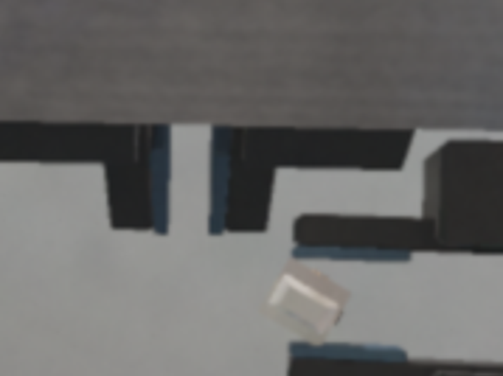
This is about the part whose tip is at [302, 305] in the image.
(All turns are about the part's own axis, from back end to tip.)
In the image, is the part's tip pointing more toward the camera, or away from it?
toward

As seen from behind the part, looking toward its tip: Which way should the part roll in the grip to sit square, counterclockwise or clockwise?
clockwise
